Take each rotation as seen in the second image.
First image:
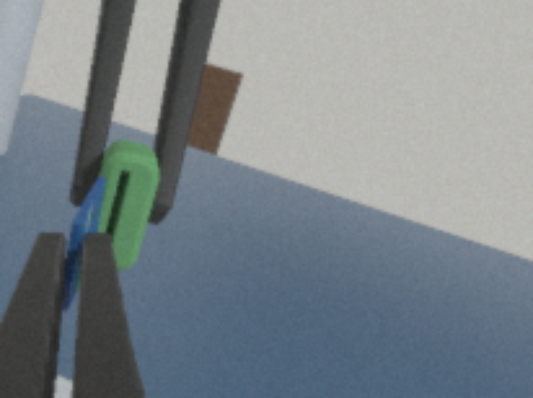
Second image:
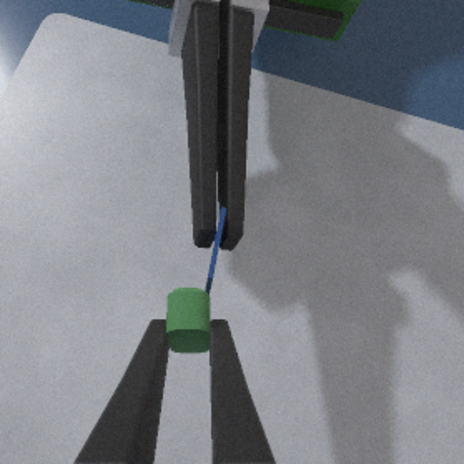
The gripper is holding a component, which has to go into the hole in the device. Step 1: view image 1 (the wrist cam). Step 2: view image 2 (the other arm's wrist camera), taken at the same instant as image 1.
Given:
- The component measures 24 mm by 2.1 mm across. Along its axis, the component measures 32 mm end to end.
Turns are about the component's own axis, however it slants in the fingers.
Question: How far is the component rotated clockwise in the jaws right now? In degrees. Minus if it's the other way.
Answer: -7.9
